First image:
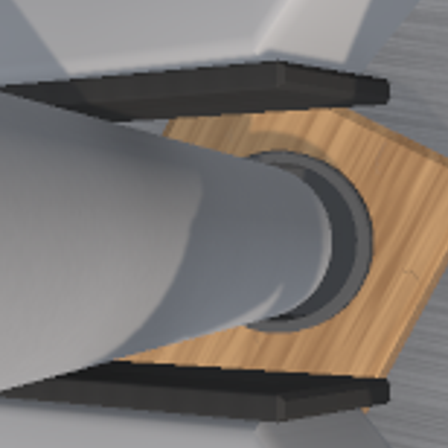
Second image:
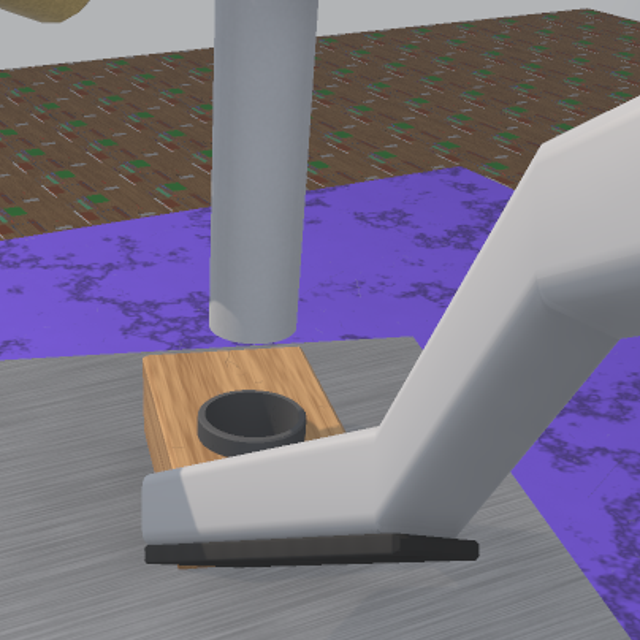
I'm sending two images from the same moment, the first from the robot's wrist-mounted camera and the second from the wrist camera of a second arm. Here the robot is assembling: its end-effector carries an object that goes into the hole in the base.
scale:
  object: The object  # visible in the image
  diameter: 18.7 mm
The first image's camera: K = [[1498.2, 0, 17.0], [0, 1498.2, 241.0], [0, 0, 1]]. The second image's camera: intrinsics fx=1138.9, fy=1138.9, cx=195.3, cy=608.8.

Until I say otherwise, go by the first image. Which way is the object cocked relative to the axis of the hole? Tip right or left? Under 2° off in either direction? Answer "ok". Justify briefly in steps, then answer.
Tip at (253, 241)
50 mm back along its center line: (148, 241)
If it were straight, that would be at (148, 241)
The difference has a component of 0.0 px left
At about 10.91 px/mm, that's 0.0 / 10.91 = 0.0 mm
Its back end leans asin(0.0 / 50) = 0° that way
=> ok
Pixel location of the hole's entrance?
(276, 241)
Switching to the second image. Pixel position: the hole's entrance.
(252, 414)
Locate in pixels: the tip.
(252, 325)
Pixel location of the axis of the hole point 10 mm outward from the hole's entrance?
(254, 373)
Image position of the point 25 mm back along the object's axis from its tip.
(257, 208)
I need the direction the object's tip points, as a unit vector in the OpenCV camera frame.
[-0.01, 0.79, 0.61]
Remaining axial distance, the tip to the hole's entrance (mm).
21.5 mm
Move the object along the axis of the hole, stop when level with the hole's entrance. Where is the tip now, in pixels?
(248, 415)
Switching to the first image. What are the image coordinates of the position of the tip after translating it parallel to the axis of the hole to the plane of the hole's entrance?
(283, 241)
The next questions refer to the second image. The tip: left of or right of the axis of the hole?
left
